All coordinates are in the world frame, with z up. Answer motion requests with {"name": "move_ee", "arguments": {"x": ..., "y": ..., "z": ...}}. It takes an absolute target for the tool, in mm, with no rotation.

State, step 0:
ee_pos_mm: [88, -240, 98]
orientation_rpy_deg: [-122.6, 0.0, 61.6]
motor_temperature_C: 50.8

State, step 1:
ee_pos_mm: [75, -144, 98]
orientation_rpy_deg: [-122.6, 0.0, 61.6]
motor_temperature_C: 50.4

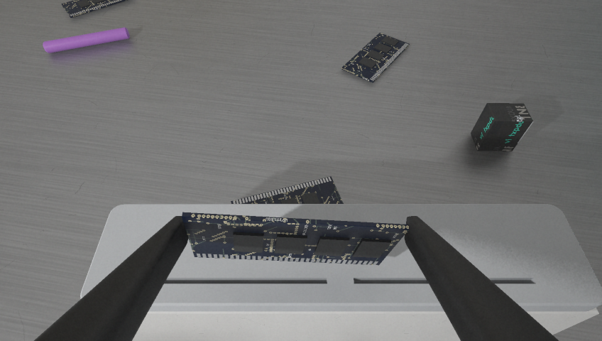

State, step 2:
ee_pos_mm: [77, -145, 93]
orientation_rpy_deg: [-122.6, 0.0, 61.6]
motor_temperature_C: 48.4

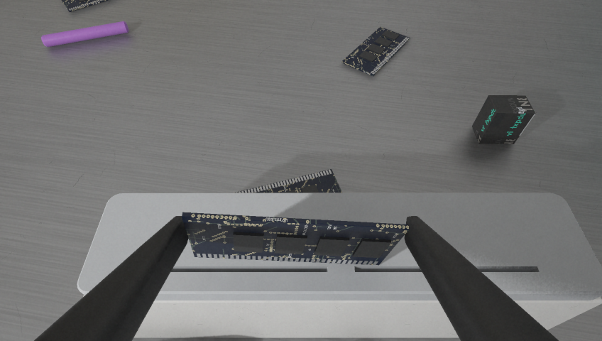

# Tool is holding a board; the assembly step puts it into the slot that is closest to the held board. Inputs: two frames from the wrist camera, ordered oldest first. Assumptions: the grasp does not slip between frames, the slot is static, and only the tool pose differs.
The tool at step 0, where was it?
[88, -240, 98]
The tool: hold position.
{"name": "move_ee", "arguments": {"x": 77, "y": -145, "z": 93}}
